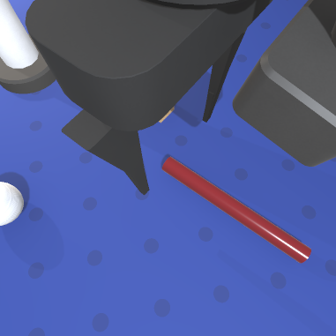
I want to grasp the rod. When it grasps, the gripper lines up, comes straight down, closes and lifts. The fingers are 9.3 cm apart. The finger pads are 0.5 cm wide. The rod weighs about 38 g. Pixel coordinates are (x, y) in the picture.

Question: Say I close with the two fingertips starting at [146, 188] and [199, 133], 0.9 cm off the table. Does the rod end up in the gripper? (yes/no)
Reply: yes
